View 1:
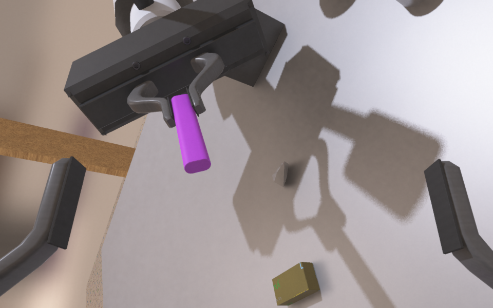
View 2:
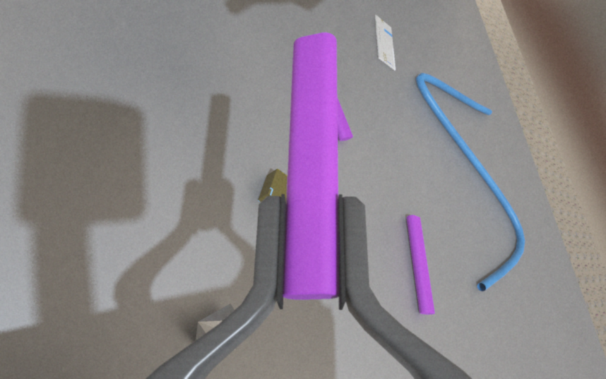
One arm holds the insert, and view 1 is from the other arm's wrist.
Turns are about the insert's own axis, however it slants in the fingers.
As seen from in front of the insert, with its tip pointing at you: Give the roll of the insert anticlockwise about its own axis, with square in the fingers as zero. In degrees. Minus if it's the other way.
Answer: -16
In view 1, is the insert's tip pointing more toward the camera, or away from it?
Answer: Toward
